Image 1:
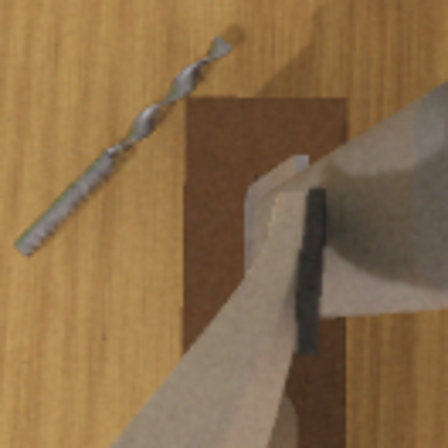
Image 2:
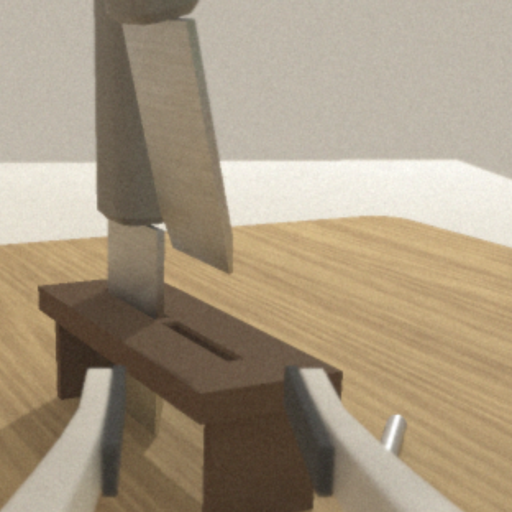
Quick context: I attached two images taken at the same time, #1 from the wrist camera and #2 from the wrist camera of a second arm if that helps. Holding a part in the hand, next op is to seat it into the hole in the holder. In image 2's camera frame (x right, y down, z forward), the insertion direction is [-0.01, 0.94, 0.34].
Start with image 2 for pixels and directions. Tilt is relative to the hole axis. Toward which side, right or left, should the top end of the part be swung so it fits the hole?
right
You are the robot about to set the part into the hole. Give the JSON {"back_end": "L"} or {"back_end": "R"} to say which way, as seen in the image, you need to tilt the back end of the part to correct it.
{"back_end": "R"}
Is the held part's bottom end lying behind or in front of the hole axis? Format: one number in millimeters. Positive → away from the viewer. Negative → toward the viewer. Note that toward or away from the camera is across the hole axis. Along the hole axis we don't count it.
+4.2
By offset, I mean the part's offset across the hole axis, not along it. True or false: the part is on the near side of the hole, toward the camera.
False
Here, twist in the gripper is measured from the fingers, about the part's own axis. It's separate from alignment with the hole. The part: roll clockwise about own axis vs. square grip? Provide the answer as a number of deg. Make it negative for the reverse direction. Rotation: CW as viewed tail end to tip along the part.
-0.4
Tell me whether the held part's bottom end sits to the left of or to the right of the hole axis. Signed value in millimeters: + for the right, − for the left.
-0.1
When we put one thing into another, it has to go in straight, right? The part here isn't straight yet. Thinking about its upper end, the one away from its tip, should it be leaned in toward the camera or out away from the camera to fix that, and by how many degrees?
Out away from the camera, 7.8 degrees.
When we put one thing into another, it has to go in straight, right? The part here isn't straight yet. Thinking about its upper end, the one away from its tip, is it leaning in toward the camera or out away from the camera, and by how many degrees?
In toward the camera, 7.8 degrees.
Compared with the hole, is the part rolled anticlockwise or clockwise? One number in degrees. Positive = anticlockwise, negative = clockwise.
+0.6
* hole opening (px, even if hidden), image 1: (264, 252)
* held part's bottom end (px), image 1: (247, 270)
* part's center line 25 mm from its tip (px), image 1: (272, 262)
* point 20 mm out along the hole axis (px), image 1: (256, 247)
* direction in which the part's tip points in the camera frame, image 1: [-0.23, 0.08, 0.97]
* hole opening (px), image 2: (200, 339)
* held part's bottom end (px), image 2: (201, 259)
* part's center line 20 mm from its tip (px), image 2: (183, 165)
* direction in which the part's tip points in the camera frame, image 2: [0.20, 0.87, 0.44]
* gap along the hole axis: 15.8 mm
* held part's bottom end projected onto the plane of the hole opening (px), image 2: (200, 334)
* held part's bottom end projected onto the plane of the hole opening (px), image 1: (254, 272)
